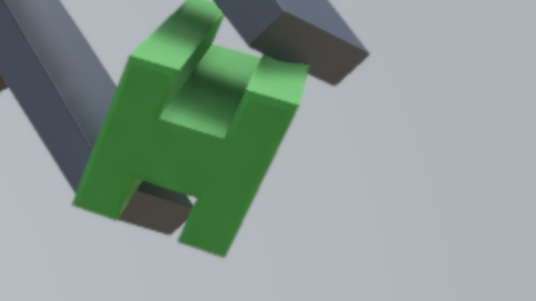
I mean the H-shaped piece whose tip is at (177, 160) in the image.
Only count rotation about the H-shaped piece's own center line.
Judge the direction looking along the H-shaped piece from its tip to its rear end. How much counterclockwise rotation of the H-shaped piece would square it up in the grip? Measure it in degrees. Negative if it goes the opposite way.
-23
